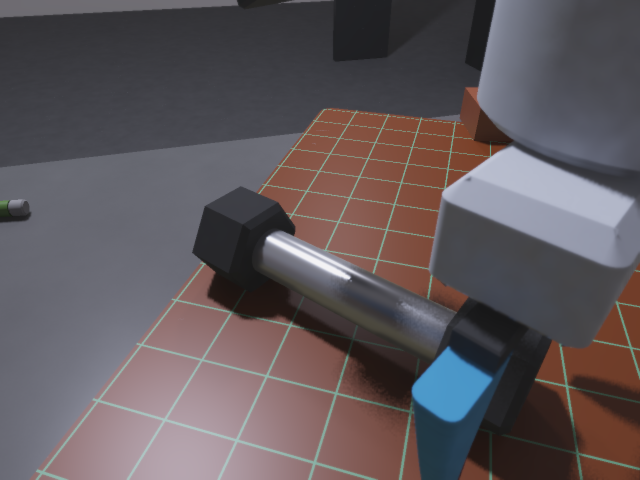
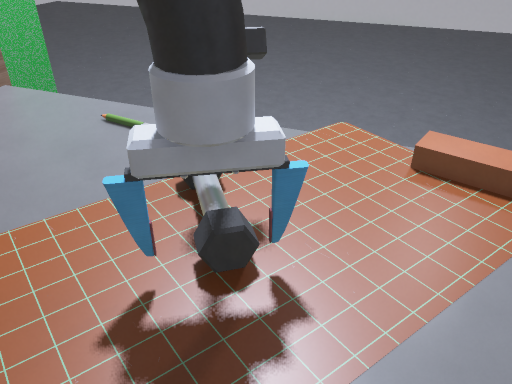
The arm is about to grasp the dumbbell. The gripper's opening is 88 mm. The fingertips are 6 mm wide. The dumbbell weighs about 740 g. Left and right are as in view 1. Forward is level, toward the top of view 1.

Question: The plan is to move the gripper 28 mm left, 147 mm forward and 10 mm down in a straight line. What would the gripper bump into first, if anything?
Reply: The dumbbell
